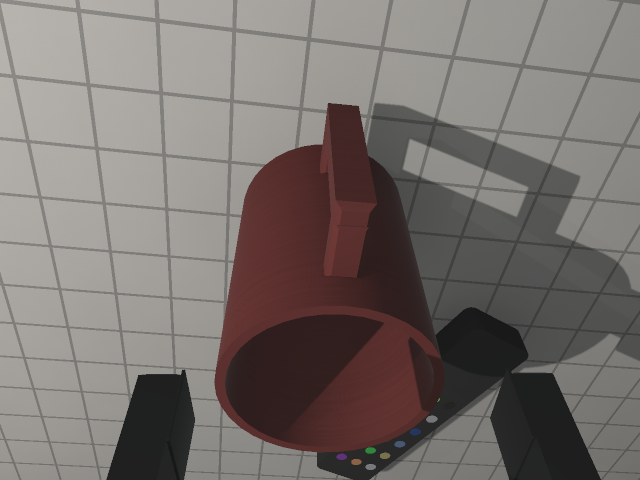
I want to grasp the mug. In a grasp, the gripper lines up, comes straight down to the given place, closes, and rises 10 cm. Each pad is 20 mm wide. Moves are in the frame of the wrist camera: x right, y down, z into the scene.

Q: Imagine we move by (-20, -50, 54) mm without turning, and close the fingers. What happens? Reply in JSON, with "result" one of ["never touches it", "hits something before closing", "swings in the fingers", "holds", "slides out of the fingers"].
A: {"result": "holds"}
